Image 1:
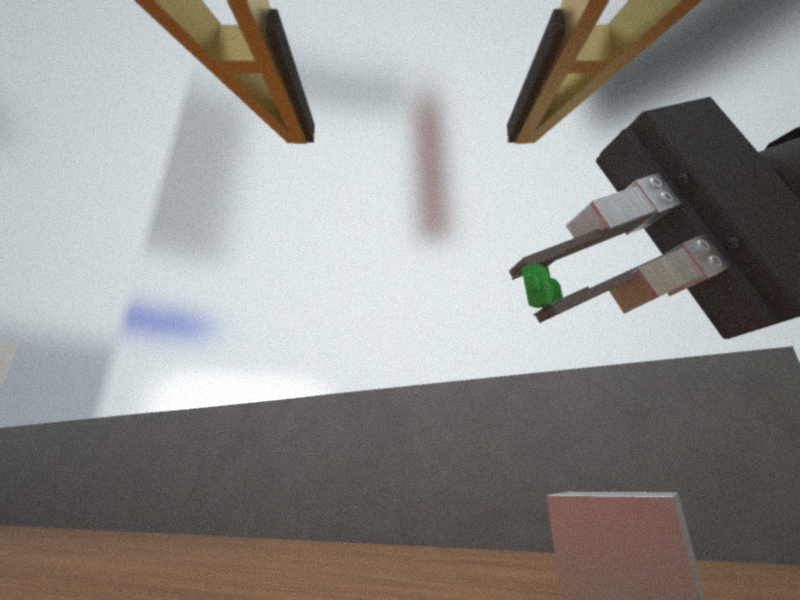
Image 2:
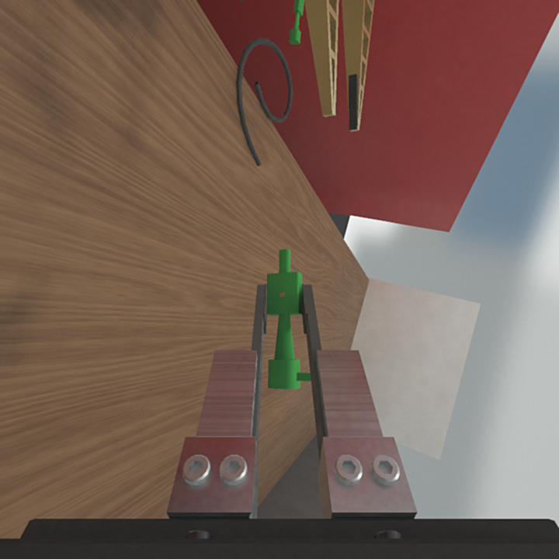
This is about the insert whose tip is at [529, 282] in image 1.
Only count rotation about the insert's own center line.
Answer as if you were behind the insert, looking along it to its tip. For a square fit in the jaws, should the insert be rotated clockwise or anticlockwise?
Clockwise
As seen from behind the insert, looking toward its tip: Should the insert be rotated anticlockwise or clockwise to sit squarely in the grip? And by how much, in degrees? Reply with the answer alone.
Clockwise, 19°
